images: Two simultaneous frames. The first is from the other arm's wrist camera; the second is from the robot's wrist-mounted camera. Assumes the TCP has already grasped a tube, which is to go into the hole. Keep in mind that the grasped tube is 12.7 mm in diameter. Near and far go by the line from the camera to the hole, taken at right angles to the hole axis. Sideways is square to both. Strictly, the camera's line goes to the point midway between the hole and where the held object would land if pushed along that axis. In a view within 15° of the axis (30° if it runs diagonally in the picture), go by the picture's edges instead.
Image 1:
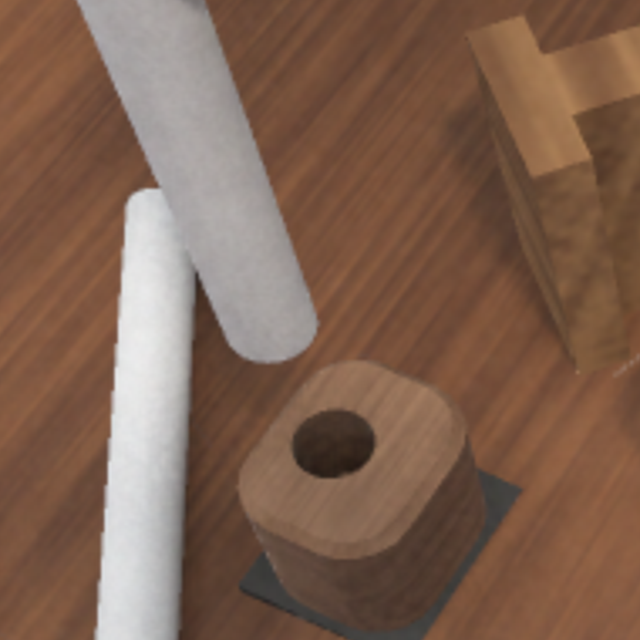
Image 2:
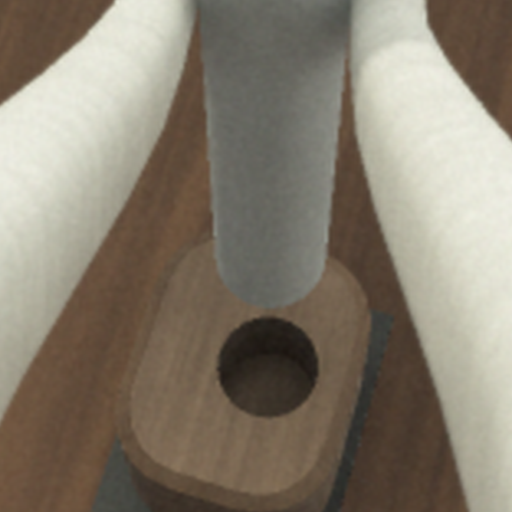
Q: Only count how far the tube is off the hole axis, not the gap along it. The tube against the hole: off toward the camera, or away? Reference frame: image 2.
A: away
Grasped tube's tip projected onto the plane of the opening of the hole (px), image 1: (326, 463)
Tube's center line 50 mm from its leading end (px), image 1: (162, 50)
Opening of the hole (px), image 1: (333, 443)
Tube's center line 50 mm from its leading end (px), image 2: (273, 81)
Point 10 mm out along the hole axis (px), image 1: (319, 407)
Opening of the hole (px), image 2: (268, 366)
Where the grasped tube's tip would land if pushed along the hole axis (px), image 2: (269, 338)
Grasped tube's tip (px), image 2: (270, 253)
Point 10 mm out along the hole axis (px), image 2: (268, 345)
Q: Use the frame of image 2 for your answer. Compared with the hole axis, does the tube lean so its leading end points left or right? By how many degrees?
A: 0°
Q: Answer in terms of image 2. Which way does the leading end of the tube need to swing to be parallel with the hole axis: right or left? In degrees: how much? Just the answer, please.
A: 0°
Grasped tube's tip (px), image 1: (271, 325)
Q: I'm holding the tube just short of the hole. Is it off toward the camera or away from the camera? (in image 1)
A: It's off toward the camera.
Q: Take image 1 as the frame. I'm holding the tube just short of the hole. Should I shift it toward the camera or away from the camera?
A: I should shift it away from the camera.
